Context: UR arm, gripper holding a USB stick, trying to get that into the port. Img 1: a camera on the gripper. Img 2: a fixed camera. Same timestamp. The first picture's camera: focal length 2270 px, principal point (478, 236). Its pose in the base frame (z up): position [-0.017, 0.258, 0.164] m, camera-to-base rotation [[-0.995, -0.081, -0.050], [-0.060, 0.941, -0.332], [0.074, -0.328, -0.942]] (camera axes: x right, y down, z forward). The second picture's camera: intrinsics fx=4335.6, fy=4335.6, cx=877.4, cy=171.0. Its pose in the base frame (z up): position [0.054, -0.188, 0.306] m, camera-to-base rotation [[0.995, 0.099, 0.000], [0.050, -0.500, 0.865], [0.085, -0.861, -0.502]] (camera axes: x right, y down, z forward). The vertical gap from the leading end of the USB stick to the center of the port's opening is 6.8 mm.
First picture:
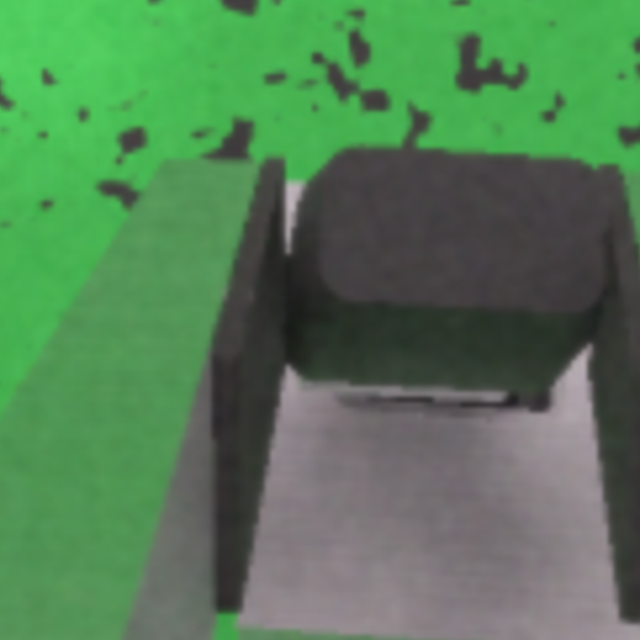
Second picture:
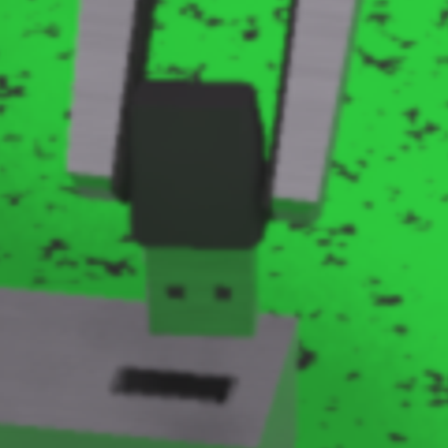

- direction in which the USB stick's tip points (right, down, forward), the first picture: [-0.13, 0.25, 0.96]
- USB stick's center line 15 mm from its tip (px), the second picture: (199, 209)
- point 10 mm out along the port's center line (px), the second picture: (174, 310)
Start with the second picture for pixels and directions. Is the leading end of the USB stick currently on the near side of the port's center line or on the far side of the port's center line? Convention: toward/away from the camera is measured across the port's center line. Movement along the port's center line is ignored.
far side
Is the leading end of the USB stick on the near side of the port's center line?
no
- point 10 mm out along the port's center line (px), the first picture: (461, 314)
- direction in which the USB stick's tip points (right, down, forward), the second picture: [-0.03, 0.90, 0.44]
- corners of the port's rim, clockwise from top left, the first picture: (348, 314), (556, 330), (552, 413), (342, 396)
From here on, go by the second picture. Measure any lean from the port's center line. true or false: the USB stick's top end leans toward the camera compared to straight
false
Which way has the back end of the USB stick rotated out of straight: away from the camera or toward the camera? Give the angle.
Away from the camera, 5°
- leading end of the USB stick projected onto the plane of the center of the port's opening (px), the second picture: (203, 378)
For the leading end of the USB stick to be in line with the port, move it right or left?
left
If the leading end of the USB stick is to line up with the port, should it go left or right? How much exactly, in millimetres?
3 mm left
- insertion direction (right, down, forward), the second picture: [-0.09, 0.86, 0.50]
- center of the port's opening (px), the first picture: (450, 363)
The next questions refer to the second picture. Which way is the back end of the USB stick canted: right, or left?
It's canted left.
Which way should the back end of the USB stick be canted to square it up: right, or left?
It should be canted right.
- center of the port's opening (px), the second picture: (174, 385)
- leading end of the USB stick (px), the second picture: (204, 328)
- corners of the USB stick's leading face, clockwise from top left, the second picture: (153, 317), (260, 320), (254, 339), (147, 336)
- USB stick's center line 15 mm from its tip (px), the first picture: (431, 299)
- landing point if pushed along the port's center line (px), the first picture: (398, 389)
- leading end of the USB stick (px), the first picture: (403, 358)
